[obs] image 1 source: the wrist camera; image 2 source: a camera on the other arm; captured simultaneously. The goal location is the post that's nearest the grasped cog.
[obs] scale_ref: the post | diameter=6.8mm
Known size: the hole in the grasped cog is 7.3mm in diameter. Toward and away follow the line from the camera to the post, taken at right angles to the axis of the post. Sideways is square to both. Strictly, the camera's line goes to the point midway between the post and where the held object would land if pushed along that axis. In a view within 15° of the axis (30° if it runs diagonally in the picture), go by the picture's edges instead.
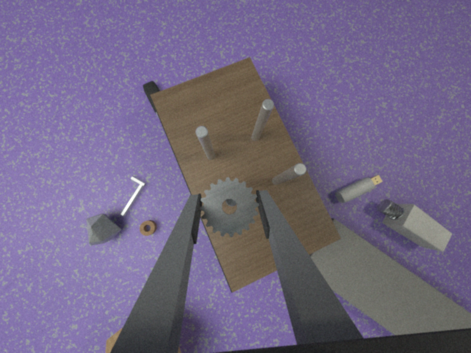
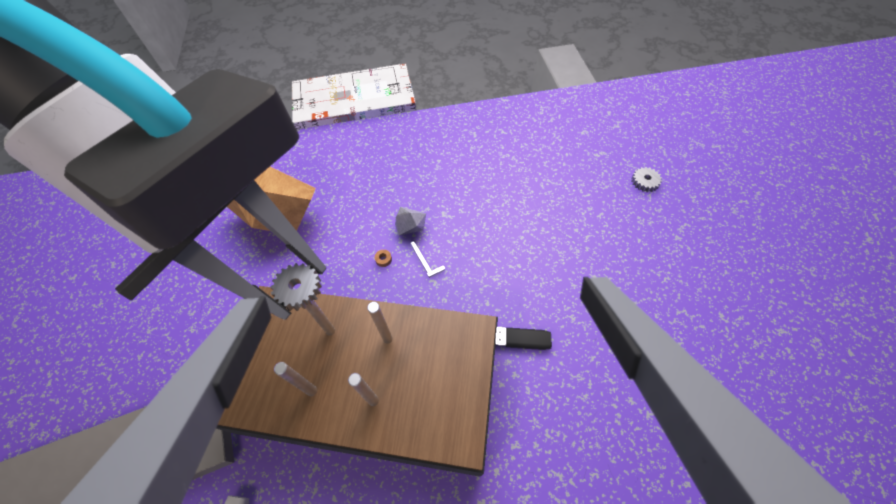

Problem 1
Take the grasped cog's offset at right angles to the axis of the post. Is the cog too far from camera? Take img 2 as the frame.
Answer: Yes
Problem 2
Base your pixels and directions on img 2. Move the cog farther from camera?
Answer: No
